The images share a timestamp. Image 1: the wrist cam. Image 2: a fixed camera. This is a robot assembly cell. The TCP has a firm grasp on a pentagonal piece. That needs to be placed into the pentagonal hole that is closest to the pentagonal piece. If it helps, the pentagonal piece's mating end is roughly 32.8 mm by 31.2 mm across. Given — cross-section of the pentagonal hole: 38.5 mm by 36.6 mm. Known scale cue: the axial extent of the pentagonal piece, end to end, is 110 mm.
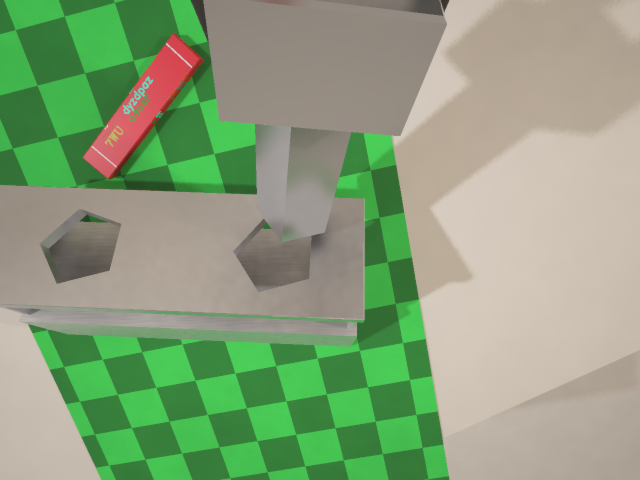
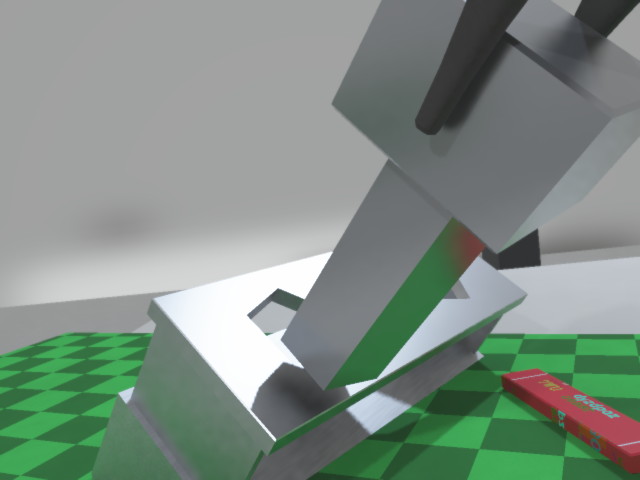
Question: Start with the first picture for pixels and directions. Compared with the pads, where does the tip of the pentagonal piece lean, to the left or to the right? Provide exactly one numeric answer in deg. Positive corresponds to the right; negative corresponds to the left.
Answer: -7

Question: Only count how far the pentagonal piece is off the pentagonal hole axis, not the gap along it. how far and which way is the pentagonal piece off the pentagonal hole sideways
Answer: 12.6 mm right

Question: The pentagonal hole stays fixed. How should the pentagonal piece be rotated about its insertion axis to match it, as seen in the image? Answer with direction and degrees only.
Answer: clockwise 2 degrees

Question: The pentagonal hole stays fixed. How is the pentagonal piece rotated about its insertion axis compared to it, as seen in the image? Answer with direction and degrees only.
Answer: counterclockwise 2 degrees

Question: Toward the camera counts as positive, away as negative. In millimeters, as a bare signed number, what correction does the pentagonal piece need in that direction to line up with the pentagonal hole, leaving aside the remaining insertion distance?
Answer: 14.4

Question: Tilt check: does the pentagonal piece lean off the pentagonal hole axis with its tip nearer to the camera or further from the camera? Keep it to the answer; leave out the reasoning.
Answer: Nearer

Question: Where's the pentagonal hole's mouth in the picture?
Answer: (275, 253)

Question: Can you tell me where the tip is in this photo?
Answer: (294, 212)

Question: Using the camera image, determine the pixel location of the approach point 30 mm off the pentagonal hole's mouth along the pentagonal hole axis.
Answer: (267, 227)

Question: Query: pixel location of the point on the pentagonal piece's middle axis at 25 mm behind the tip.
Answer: (298, 178)

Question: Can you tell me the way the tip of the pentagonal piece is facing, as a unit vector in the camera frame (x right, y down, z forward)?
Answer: [-0.12, 0.49, 0.87]

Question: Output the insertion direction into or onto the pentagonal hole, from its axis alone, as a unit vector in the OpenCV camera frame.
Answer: [0.00, 0.38, 0.93]

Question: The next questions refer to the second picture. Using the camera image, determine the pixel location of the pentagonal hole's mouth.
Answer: (301, 326)

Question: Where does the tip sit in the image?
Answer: (331, 346)

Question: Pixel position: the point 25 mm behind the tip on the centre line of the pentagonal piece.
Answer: (366, 296)

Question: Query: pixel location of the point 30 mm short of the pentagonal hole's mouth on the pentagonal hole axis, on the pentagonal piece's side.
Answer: (335, 258)

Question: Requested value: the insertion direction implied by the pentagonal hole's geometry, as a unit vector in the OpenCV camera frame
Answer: [-0.38, 0.79, 0.47]

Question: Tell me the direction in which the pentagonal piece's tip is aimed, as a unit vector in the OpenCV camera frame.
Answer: [-0.39, 0.69, 0.61]

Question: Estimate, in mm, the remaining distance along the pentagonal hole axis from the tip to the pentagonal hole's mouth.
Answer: 9.4 mm

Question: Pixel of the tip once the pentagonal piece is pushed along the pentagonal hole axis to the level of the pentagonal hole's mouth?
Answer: (319, 367)

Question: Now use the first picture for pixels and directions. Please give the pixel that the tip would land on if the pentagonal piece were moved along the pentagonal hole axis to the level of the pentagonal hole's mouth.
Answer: (295, 220)

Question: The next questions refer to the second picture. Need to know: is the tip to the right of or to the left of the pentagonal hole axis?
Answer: Right

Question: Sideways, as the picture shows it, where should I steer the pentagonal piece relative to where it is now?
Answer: Further left
